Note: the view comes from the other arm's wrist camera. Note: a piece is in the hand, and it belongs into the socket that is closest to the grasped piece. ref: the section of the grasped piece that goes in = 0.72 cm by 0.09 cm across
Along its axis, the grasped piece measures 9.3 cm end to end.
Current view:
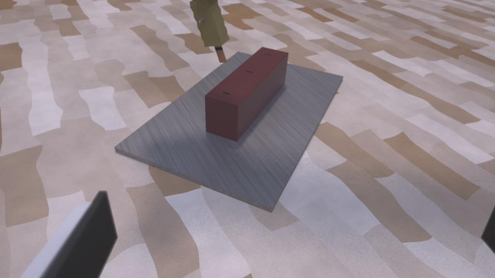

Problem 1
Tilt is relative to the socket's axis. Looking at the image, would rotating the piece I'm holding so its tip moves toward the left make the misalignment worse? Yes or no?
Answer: No
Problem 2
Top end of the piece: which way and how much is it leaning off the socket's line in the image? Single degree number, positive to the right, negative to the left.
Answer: -18.2°
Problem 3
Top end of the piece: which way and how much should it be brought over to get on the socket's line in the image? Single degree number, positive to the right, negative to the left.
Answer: 18.2°
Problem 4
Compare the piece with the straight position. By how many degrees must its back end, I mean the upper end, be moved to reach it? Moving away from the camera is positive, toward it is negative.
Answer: -4.1°
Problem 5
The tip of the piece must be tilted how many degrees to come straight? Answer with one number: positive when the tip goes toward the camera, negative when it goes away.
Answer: -4.1°
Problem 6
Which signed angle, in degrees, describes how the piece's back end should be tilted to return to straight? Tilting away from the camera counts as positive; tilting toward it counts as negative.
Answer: -4.1°
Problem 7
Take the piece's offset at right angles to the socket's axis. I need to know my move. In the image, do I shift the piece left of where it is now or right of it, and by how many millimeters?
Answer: Right of it, 2.0 mm
